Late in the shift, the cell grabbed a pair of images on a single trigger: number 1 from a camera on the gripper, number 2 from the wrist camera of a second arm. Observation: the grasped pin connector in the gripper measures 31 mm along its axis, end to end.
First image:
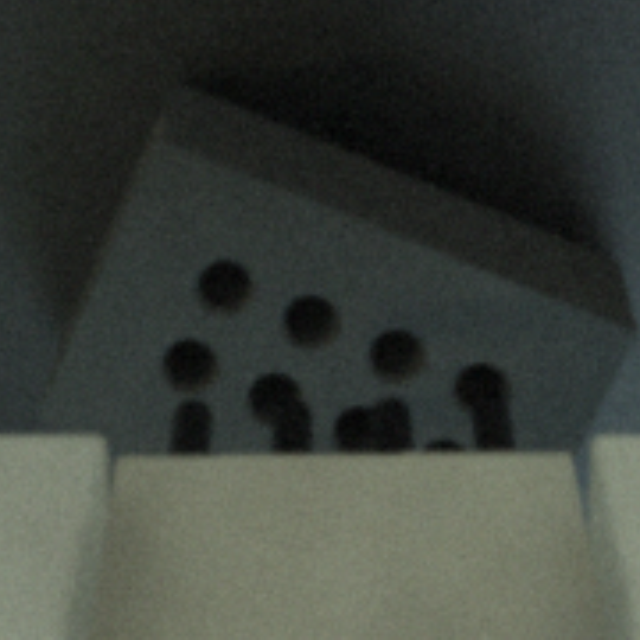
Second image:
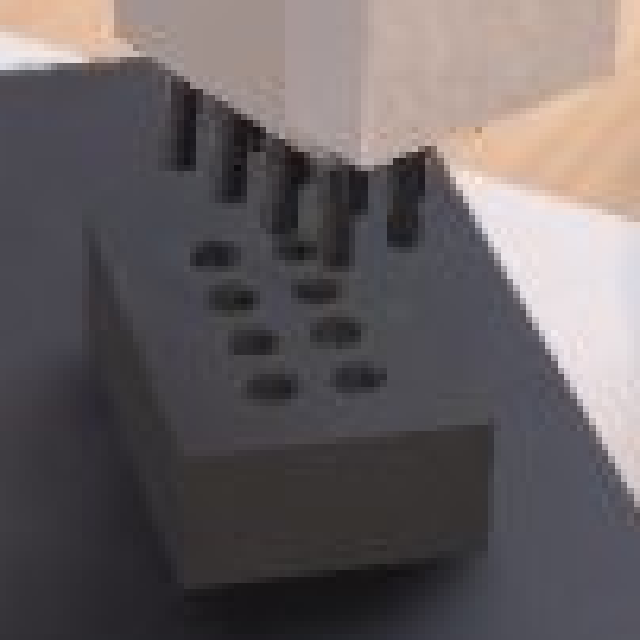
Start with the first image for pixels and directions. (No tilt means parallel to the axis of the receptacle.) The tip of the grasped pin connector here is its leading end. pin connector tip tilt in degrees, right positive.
-2

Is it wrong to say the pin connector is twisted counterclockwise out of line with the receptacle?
No

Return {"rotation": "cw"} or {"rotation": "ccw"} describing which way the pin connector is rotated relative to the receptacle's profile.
{"rotation": "ccw"}

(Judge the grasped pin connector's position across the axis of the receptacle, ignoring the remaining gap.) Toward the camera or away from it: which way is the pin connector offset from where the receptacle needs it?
Away

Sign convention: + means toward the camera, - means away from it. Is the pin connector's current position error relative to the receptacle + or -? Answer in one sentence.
The error is -.

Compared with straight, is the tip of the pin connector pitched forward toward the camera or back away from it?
The tip is pitched forward toward the camera.
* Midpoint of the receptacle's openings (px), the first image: (335, 377)
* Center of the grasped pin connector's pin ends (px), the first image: (341, 457)
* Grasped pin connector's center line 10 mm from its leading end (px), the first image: (344, 584)
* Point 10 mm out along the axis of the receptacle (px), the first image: (331, 477)
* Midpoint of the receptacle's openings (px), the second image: (282, 314)
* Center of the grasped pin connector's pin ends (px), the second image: (289, 203)
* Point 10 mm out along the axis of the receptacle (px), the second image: (286, 165)
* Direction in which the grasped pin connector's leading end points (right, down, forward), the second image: [-0.07, 0.94, 0.32]
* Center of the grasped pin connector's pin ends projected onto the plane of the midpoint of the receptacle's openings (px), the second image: (286, 307)
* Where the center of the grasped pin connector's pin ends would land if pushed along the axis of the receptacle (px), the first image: (343, 387)
